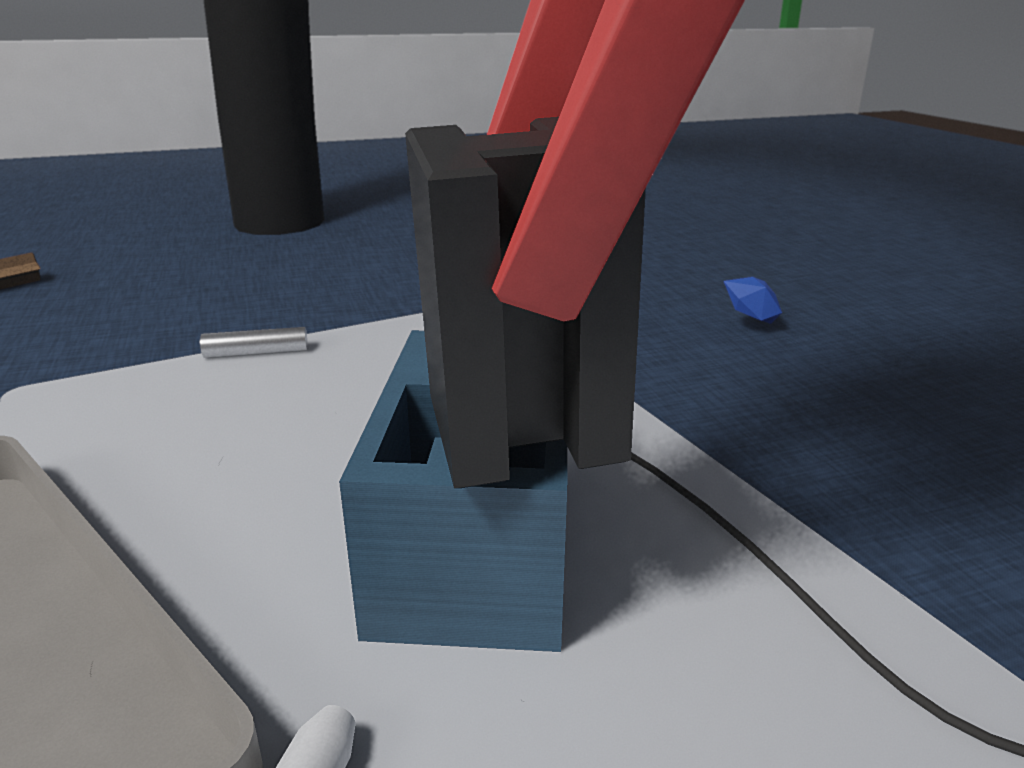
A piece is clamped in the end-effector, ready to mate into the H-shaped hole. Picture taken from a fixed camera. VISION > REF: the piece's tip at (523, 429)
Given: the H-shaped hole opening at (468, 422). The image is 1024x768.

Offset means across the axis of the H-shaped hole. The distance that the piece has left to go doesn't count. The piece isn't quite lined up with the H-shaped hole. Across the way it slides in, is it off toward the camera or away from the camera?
toward

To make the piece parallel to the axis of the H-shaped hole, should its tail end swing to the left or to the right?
right

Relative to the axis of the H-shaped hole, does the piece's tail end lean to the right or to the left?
left

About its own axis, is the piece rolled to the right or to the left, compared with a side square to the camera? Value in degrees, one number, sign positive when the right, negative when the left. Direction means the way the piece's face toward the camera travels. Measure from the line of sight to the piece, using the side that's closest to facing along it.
12.3

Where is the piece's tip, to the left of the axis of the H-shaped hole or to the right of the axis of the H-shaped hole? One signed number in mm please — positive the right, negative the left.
14.1

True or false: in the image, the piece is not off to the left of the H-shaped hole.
True

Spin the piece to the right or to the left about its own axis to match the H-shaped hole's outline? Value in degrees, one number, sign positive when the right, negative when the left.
-16.5

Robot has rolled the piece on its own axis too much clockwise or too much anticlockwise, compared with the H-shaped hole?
anticlockwise

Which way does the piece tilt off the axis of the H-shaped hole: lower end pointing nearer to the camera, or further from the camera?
further

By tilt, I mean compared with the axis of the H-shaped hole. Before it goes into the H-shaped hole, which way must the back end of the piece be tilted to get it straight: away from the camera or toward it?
The back end must be tilted 3.0° away from the camera.
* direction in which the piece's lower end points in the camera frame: [0.03, 0.87, 0.49]
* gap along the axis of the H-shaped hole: 5.2 mm
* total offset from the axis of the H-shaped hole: 19.4 mm
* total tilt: 3.5°
